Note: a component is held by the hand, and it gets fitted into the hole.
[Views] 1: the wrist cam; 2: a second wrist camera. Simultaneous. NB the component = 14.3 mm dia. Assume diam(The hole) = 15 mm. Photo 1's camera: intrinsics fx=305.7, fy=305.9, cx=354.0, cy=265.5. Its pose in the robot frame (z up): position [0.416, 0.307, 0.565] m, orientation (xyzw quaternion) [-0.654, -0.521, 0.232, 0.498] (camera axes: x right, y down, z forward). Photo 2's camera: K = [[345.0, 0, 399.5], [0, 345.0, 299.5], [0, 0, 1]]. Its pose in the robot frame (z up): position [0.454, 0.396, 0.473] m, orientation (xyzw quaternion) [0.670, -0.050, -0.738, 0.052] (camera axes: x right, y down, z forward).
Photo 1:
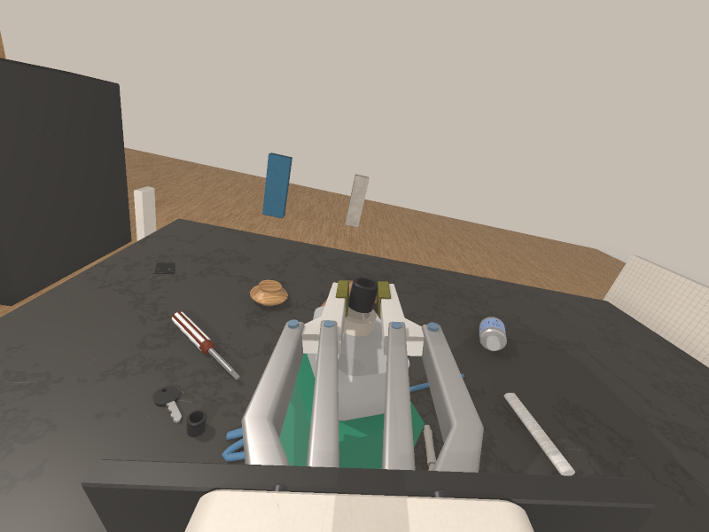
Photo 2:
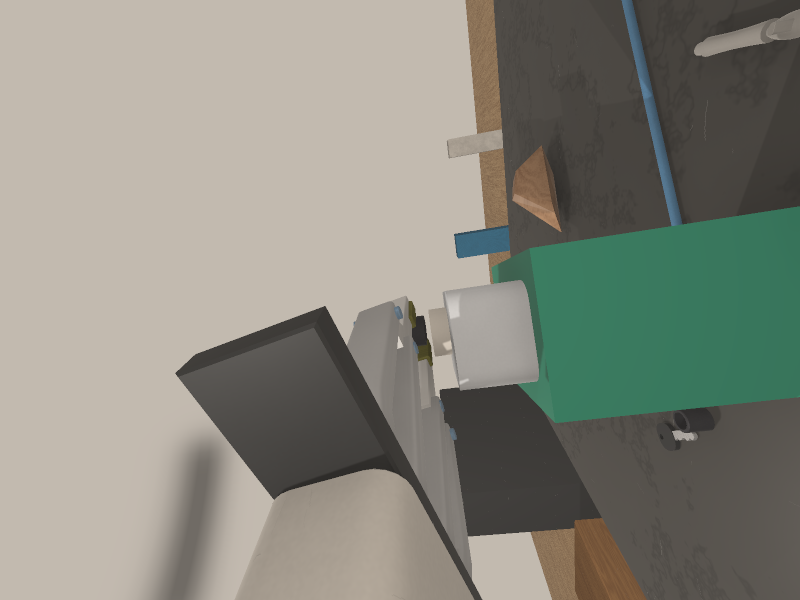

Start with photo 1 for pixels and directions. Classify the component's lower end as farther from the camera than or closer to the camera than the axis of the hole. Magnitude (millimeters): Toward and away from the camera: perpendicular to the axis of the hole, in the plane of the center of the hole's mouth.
2 mm farther
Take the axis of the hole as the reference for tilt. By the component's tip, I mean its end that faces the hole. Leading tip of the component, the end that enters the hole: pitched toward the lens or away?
Toward the lens
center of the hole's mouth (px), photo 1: [356, 311]
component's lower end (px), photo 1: [360, 306]
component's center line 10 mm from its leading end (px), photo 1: [364, 290]
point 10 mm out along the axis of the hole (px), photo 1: [360, 296]
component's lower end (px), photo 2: [425, 330]
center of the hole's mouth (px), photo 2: [431, 332]
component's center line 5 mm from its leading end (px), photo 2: [414, 331]
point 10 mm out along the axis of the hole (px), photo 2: [411, 335]
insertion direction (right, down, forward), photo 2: [0.98, -0.14, -0.10]
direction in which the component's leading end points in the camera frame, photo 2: [0.98, -0.13, -0.15]
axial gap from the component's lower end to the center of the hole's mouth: 3 mm
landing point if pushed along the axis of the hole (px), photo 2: [431, 329]
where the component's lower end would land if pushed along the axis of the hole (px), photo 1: [359, 310]
